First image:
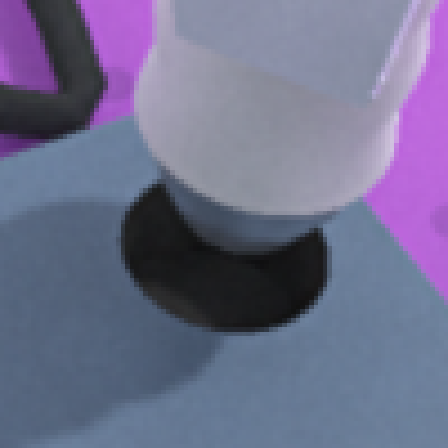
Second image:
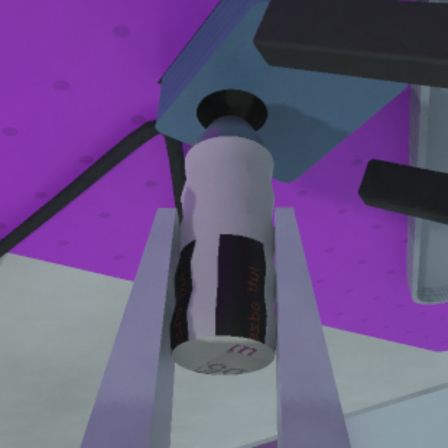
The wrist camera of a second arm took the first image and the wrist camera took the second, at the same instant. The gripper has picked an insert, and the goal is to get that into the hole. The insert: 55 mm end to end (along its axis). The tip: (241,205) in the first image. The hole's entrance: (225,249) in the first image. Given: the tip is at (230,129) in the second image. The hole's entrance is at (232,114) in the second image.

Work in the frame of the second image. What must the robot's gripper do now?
It's lined up and straight, so guide it straight in.
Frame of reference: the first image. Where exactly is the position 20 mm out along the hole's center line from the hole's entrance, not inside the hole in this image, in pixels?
(271,80)
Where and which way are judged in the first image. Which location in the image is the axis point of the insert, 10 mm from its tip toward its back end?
(264,121)
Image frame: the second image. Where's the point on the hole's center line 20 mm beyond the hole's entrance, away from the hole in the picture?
(230,179)
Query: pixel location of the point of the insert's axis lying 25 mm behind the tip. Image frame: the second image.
(227,217)
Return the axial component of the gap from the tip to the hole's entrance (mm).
5.3
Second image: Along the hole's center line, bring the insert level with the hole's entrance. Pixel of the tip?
(231,113)
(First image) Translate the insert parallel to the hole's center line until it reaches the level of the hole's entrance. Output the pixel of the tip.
(229,247)
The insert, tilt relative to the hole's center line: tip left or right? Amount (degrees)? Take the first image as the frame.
0 degrees
